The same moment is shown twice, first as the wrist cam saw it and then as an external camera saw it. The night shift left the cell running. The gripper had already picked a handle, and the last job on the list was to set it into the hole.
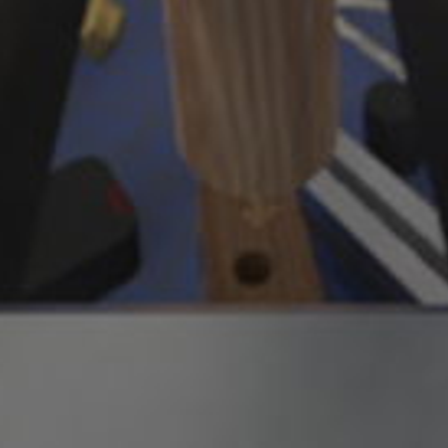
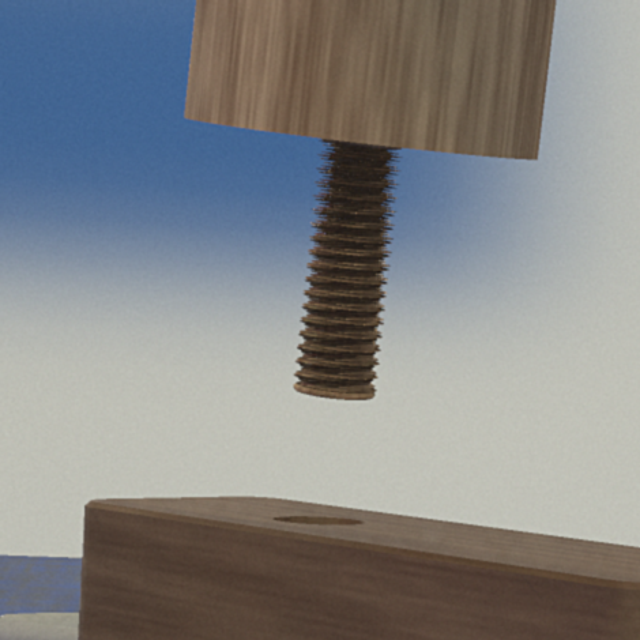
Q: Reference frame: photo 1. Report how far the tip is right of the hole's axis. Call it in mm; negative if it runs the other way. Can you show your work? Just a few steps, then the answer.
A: Tip at [262, 209], hole at [252, 267]
Gap along the axis ≈ 11.6 mm
Pushed straight in, it lands at [265, 254]
Its miss has a component of 13.1 px right
Scale that way ≈ 4.68 px/mm
Offset = 13.1 / 4.68 = 2.8 mm
Answer: 2.8

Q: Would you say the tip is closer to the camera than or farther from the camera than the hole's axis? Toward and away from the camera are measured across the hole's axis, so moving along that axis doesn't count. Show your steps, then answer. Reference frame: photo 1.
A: Photo 1: tip at [262, 209], hole at [252, 267]
Photo 2: tip at [333, 393], hole at [319, 520]
Let g be the gap along the axis, d the offset away from photo 1's camera, and s the offset to the right in photo 1
s ≈ 2.8 mm
In photo 1 it looks 9.9 mm out along the axis: 0.67 g + 0.75 d - 0.01 s = 9.9
In photo 2 it looks 11.9 mm out along the axis: 1.0 g + 0.07 d + 0.05 s = 11.9
Solving: g = 11.6 mm, d = 2.9 mm
Answer: farther

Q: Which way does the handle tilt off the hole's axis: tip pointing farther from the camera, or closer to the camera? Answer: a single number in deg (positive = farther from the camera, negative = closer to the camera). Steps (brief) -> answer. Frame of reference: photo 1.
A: If it were straight, the handle would be seen about 45° from end-on
It's seen about 38° from end-on
Its back end leans 45 - 38 = 7° closer to the camera, so its tip points farther from the camera
Answer: 7

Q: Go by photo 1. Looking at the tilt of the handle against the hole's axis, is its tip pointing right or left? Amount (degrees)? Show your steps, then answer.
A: Tip at [262, 209]
30 mm back along its center line: [256, 99]
If it were straight, that would be at [256, 85]
The difference has a component of 1.2 px left
At about 4.95 px/mm, that's 1.2 / 4.95 = 0.2 mm
Its back end leans asin(0.2 / 30) = 0° that way
Answer: 0 degrees
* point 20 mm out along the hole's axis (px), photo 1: [248, 187]
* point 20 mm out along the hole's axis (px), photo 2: [330, 302]
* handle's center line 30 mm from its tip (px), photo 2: [369, 73]
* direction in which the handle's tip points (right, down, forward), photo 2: [-0.12, 0.99, 0.10]
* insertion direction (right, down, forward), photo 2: [-0.05, 1.00, 0.00]
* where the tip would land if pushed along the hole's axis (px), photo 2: [327, 517]

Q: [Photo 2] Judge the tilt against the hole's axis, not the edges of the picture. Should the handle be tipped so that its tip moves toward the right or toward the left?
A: Its tip should move toward the right.

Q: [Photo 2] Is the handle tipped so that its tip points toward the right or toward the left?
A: Its tip points toward the left.
